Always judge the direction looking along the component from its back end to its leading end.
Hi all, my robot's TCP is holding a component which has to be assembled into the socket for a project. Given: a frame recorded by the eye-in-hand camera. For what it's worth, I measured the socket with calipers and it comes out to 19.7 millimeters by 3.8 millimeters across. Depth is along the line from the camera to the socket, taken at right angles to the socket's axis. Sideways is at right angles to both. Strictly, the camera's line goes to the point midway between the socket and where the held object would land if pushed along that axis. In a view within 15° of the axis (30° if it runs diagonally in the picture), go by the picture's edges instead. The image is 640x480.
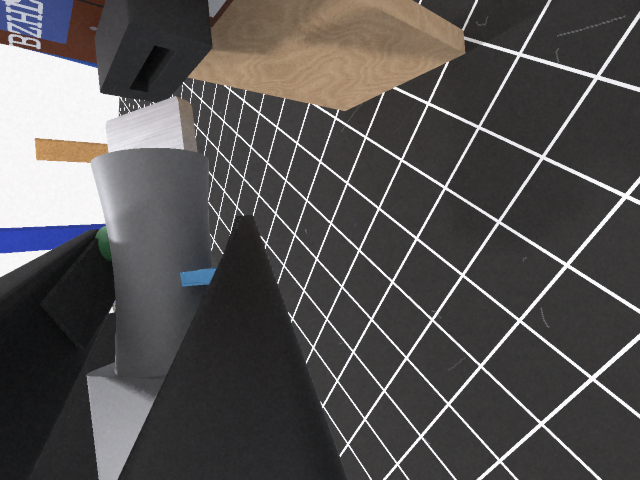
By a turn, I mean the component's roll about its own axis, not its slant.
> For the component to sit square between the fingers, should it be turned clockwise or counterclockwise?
clockwise
